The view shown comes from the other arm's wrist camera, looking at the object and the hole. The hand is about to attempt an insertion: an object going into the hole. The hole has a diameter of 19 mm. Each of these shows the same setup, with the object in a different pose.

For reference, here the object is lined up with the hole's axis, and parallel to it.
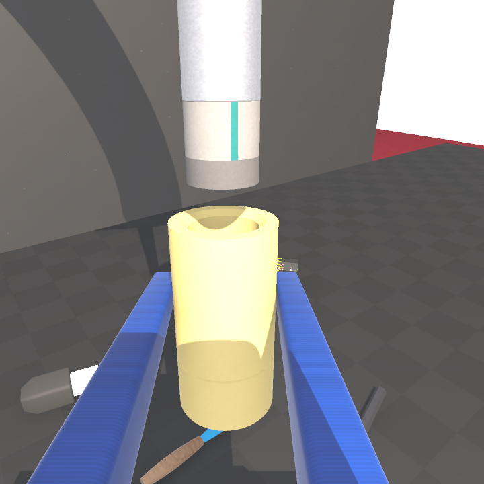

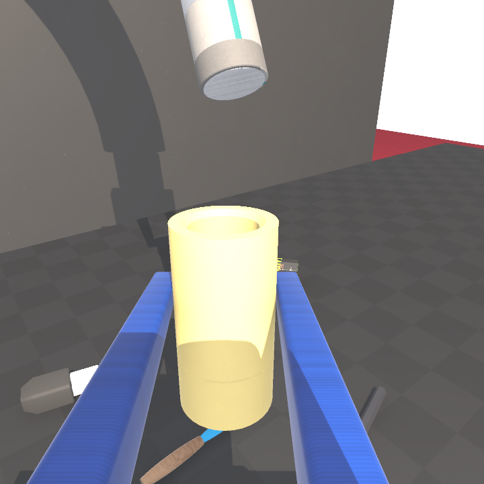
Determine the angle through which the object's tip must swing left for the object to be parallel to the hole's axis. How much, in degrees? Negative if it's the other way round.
11
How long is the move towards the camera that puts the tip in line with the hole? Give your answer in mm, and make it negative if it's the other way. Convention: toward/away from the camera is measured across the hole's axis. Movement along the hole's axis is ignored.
12.3
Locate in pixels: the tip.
(234, 85)
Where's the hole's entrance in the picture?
(223, 220)
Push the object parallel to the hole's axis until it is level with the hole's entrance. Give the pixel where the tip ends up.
(235, 207)

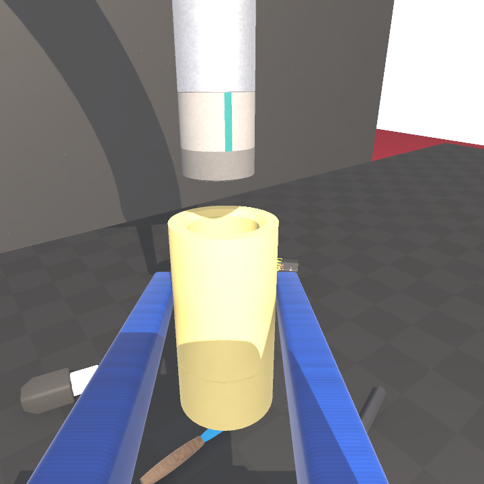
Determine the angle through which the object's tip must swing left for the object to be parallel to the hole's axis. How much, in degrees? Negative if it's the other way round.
0
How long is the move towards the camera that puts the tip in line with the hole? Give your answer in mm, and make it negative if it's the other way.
1.5
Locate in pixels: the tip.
(218, 174)
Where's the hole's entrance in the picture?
(223, 220)
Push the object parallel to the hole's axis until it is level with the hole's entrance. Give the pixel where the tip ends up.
(219, 218)

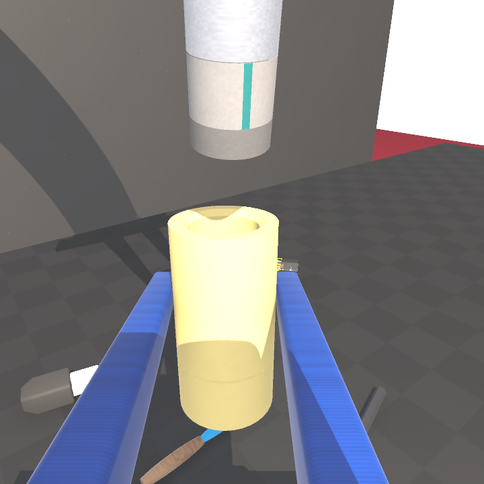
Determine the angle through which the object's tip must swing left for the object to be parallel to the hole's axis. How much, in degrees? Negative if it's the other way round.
-1
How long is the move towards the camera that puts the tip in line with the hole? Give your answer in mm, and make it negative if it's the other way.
-5.7
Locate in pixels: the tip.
(230, 143)
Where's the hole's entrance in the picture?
(223, 220)
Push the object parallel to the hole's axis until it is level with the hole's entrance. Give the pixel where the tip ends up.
(231, 227)

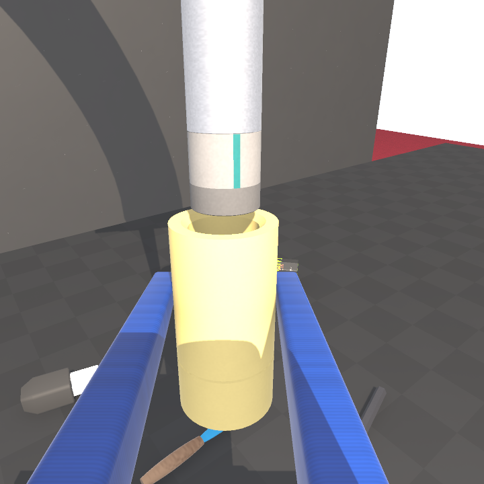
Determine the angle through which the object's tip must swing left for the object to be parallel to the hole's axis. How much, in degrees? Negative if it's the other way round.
0
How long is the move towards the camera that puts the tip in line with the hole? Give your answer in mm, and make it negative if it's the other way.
2.2
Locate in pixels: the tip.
(225, 206)
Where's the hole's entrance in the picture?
(223, 220)
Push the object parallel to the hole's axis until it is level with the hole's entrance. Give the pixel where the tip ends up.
(225, 217)

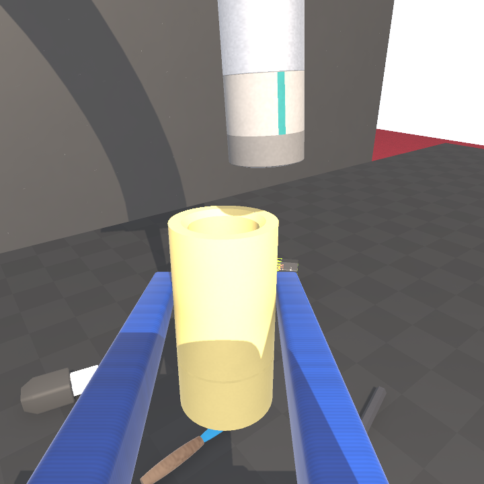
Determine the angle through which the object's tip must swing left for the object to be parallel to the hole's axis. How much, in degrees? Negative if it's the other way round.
3
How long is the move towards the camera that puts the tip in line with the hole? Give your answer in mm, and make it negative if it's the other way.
-1.7
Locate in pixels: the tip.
(266, 160)
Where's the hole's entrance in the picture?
(223, 220)
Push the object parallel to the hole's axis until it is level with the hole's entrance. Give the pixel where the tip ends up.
(264, 222)

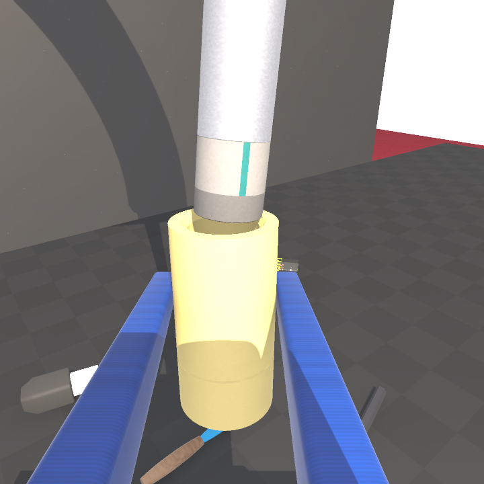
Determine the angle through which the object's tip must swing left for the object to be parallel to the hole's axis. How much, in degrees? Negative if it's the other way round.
-5
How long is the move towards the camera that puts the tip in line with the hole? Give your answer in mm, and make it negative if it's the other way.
1.7
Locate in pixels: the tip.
(228, 213)
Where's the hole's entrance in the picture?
(223, 220)
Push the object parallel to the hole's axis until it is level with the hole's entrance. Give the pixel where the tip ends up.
(228, 218)

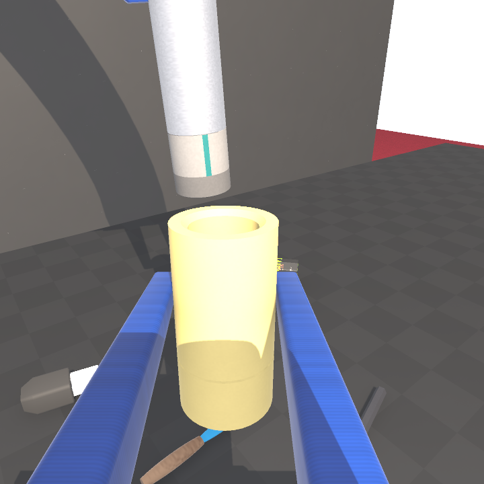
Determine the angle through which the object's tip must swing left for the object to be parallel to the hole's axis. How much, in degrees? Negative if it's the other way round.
4
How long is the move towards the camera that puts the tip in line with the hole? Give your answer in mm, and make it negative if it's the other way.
31.3
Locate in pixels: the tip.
(203, 188)
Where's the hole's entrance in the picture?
(223, 220)
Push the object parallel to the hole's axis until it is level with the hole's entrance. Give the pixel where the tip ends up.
(203, 192)
